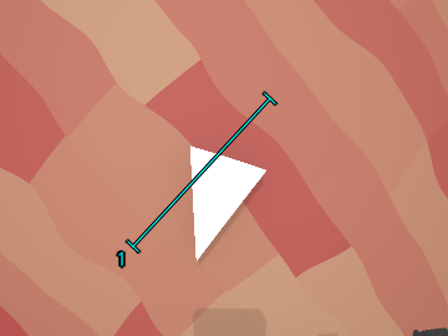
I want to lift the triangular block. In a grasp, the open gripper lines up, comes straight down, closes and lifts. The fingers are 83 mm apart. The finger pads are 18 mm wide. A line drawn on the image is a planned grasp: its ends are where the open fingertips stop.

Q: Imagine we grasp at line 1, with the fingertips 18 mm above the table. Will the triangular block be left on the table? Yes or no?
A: Yes
